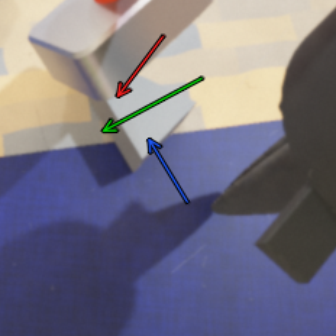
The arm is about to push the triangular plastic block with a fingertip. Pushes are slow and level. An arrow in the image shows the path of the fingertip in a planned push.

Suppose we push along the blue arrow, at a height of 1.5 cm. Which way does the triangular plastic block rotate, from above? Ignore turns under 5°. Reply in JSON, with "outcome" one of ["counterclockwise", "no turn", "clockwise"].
{"outcome": "no turn"}
